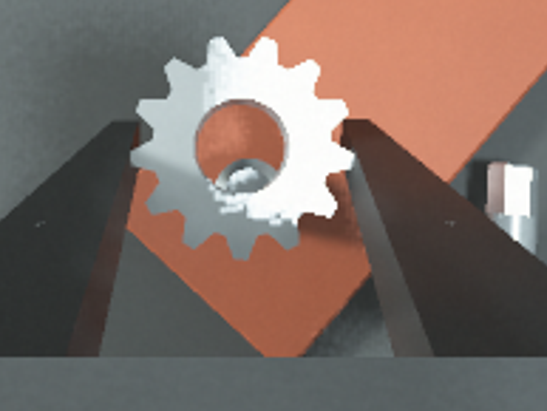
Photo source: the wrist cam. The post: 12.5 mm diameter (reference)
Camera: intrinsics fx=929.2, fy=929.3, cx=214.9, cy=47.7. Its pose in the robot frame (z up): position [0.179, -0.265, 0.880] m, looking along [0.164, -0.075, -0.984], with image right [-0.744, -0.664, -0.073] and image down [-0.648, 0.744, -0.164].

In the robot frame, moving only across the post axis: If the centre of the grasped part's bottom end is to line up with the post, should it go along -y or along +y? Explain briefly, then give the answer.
Move right ≈ 0.9 mm, along [-0.75, -0.67, 0.00]
Move toward the bottom of the picture ≈ 7.3 mm, along [-0.67, 0.75, 0.00]
y: 0.9 × -0.67 + 7.3 × 0.75 = 4.9 mm
Final answer: +y

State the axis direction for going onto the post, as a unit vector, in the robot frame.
[0.00, 0.00, -1.00]

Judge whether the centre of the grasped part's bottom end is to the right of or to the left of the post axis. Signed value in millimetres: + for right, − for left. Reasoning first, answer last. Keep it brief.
Leading end at (240, 148), post at (248, 193)
Gap along the axis ≈ 9.1 mm
Pushed straight on, it lands at (243, 151)
Its miss has a component of 5.3 px left
Scale that way ≈ 5.67 px/mm
Offset = 5.3 / 5.67 = 0.9 mm
Final answer: -0.9

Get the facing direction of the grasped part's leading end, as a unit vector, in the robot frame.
[0.06, 0.01, -1.00]

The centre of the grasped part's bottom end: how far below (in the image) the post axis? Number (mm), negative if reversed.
-7.3

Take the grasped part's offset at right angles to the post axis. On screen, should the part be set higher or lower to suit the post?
lower

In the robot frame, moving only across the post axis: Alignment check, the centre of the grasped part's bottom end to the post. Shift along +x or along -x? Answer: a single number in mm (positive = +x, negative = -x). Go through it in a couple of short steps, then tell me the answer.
Move right ≈ 0.9 mm, along [-0.75, -0.67, 0.00]
Move toward the bottom of the picture ≈ 7.3 mm, along [-0.67, 0.75, 0.00]
x: 0.9 × -0.75 + 7.3 × -0.67 = -5.6 mm
Final answer: -5.6

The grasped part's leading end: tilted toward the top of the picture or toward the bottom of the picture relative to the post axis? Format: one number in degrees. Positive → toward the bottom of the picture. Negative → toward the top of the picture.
-2
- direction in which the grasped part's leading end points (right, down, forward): [0.02, 0.13, 0.99]
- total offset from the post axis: 7.4 mm
